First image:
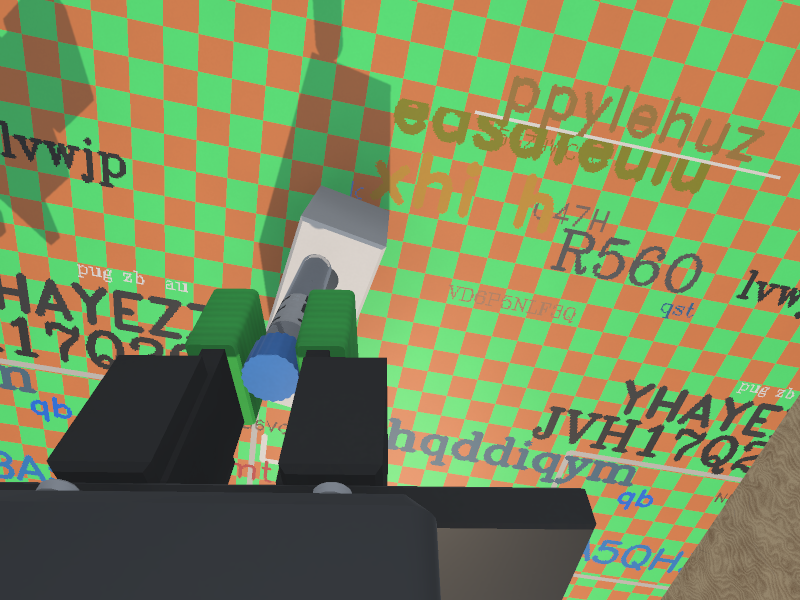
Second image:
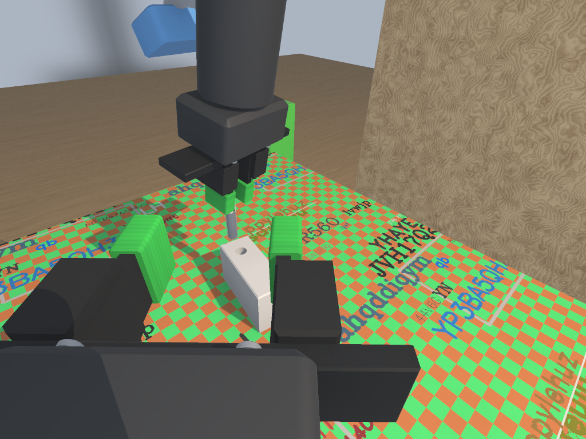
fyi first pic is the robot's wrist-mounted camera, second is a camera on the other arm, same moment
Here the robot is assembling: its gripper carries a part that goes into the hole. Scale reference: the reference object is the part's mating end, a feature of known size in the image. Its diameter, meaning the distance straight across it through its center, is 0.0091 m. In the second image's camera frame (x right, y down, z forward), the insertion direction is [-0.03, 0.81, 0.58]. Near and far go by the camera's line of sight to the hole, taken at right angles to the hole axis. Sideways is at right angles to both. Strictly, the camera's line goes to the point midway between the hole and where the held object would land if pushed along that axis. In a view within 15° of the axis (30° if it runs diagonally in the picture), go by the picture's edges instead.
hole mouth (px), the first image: [323, 279]
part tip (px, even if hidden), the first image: [316, 267]
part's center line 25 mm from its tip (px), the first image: [301, 304]
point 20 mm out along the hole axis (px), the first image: [313, 307]
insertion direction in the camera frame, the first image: [0.00, -0.43, 0.90]
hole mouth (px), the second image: [241, 251]
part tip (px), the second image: [232, 237]
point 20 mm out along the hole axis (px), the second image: [239, 233]
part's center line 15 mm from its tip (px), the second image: [231, 223]
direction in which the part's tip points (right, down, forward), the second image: [-0.03, 0.81, 0.58]
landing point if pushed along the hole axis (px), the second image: [233, 246]
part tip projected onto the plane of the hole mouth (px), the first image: [322, 254]

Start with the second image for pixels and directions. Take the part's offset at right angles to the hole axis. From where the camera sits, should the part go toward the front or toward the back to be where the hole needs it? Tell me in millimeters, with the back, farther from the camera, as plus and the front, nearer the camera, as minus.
-6.6 mm

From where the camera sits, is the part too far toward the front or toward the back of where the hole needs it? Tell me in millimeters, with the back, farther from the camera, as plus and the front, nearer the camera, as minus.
+6.6 mm

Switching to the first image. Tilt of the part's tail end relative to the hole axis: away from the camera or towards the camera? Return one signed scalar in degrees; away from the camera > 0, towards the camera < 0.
0.0
